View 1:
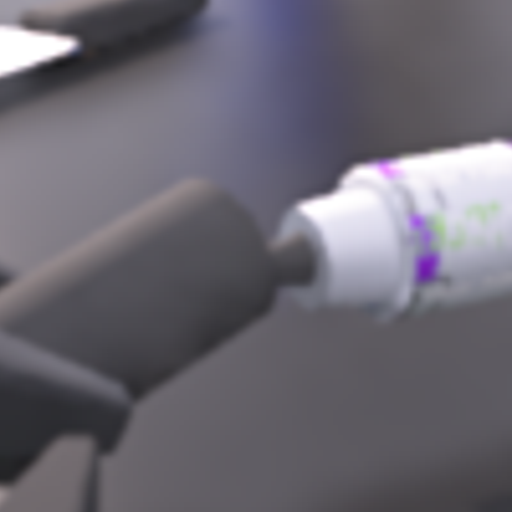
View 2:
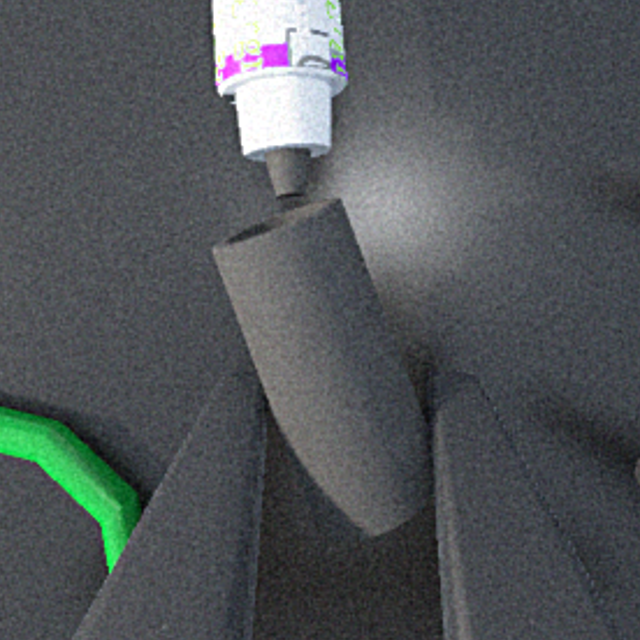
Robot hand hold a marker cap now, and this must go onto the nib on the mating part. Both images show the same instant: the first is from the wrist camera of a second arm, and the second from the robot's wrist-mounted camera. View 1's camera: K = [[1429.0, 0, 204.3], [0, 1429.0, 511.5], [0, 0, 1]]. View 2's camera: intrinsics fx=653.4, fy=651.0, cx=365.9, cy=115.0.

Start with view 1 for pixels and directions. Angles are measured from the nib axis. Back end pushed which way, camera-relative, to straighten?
Away from the camera.
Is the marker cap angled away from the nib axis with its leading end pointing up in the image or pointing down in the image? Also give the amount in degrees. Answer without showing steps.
Up, 18°
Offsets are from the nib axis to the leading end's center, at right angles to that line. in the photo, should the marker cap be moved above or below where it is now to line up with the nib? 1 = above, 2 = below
2
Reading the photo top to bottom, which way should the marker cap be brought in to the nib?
Toward the bottom
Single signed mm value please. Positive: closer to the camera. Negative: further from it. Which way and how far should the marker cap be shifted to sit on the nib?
1.0
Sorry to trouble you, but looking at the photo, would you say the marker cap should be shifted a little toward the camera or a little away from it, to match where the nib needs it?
toward
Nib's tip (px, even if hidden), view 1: (259, 267)
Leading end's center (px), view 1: (223, 250)
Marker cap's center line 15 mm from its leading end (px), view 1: (135, 306)
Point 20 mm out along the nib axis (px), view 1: (114, 295)
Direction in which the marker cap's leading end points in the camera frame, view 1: [0.72, -0.54, 0.44]
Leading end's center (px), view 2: (276, 221)
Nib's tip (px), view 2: (291, 195)
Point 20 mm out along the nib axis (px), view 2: (301, 334)
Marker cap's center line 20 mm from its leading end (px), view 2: (325, 351)
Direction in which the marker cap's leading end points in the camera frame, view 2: [-0.35, -0.94, 0.00]
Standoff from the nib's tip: 4.0 mm
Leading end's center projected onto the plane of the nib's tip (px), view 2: (275, 194)
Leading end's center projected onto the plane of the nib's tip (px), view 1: (251, 244)
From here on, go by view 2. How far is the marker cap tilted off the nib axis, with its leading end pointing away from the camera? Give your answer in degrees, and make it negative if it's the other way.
-12
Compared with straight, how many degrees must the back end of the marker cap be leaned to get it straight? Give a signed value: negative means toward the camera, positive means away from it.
-12°
